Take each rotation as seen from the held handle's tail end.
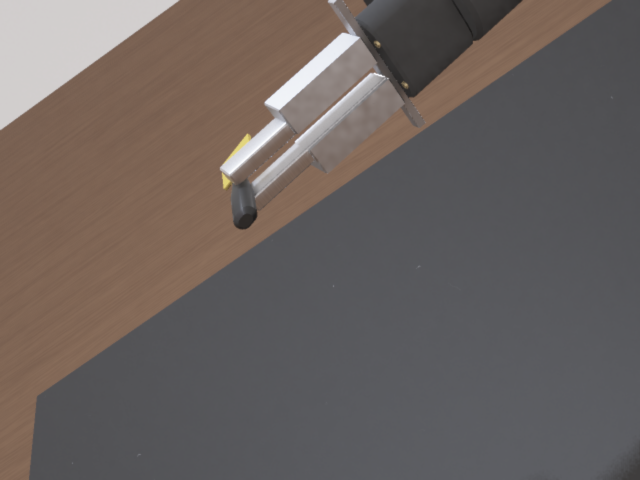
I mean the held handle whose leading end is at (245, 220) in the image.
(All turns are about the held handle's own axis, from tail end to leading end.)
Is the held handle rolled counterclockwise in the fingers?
No
